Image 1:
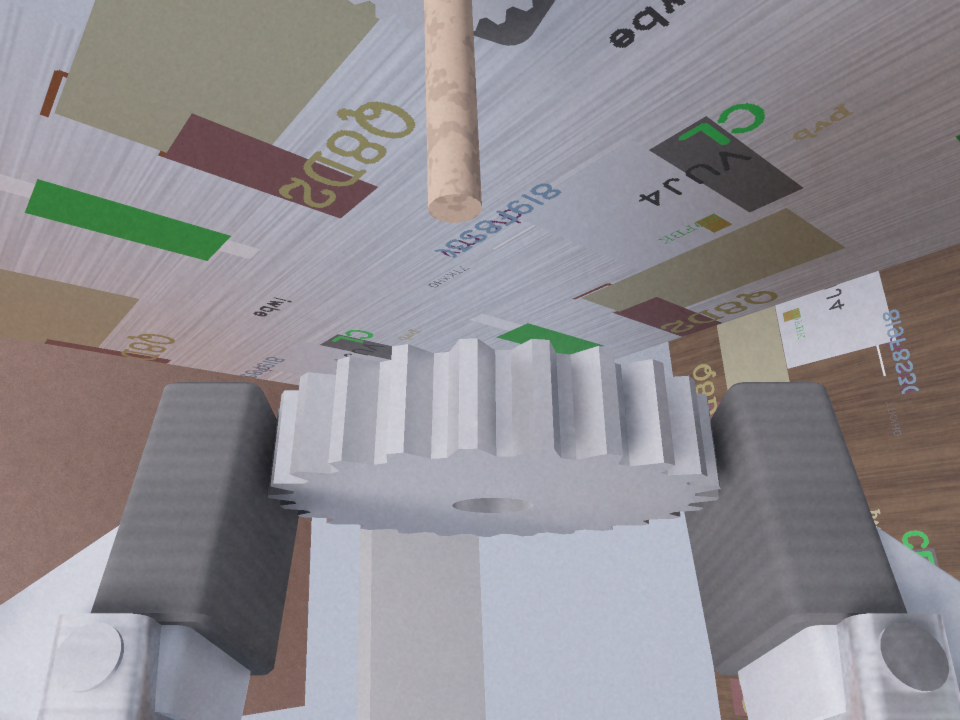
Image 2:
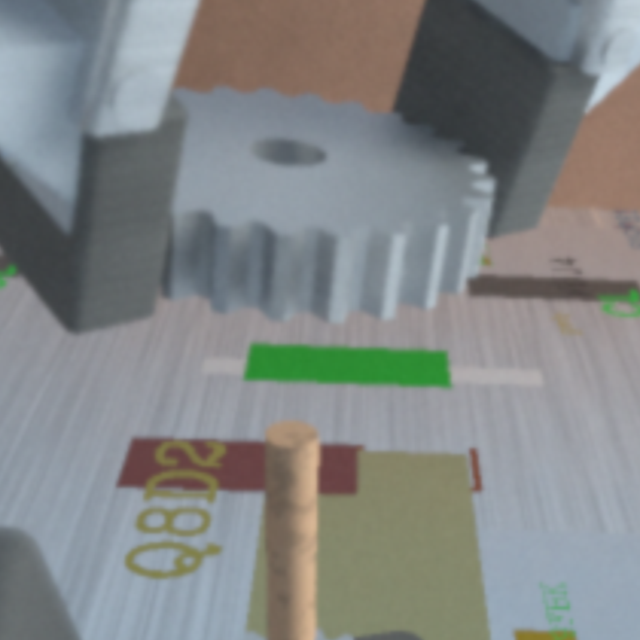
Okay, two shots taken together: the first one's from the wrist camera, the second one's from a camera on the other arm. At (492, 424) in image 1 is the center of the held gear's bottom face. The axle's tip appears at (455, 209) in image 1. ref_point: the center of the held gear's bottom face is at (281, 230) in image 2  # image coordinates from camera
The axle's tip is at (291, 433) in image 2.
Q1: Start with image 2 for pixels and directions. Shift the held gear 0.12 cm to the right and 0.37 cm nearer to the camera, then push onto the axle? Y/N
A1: No. That move goes the wrong way. Tilt the held gear's tail end 4.5° to the left and 2.1° further from the camera, pivoting on its leading end. Shift the held gear 0.12 cm to the right and 0.37 cm further from the camera. Then guide it straight on.
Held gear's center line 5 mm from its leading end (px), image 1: (492, 469)
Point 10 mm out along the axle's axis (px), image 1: (457, 282)
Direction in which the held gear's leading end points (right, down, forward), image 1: [0.00, -0.92, 0.39]
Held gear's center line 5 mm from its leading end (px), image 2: (284, 186)
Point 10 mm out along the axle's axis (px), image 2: (291, 362)
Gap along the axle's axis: 2.81 cm
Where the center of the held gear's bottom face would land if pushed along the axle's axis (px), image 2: (281, 448)
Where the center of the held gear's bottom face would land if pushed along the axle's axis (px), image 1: (481, 198)
